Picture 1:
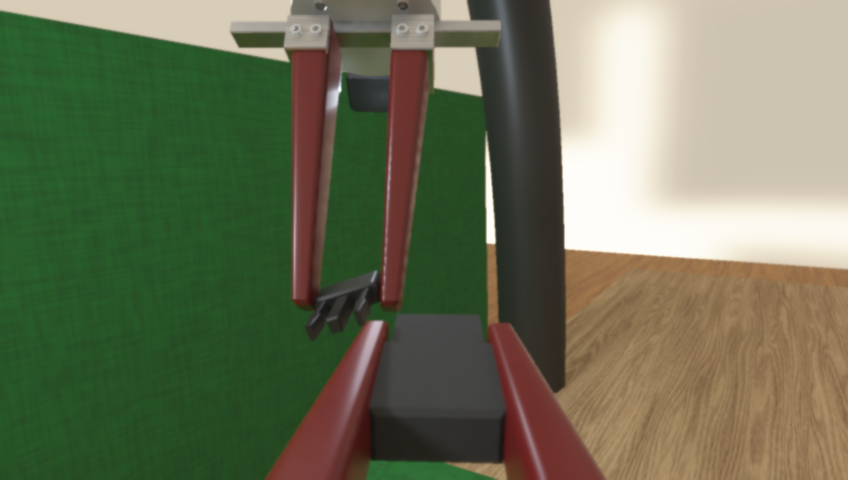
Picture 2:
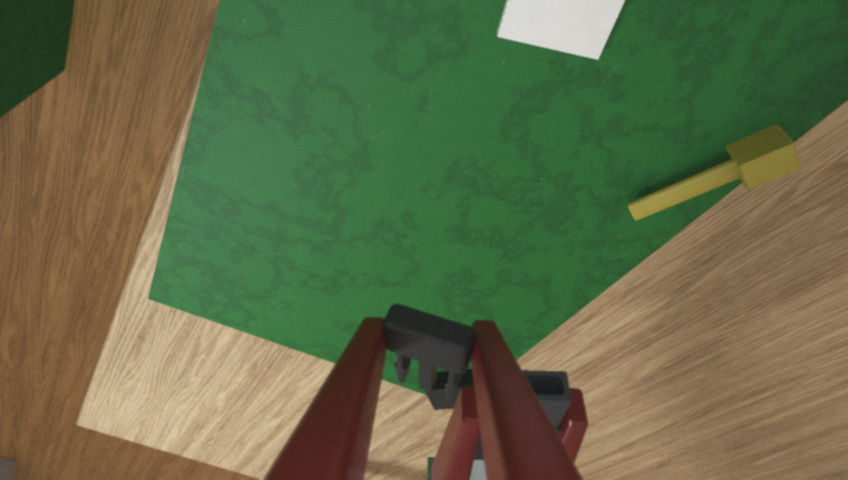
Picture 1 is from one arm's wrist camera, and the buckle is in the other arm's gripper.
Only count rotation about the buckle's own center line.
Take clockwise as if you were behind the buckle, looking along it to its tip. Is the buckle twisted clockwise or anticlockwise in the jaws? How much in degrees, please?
18.7° clockwise

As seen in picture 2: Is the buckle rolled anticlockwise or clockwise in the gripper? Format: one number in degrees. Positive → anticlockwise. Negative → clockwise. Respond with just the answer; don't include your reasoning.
-18.7

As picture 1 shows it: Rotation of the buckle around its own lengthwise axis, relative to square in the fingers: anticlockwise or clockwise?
Anticlockwise

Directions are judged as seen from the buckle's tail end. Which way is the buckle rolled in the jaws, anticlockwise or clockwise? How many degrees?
18.7° clockwise
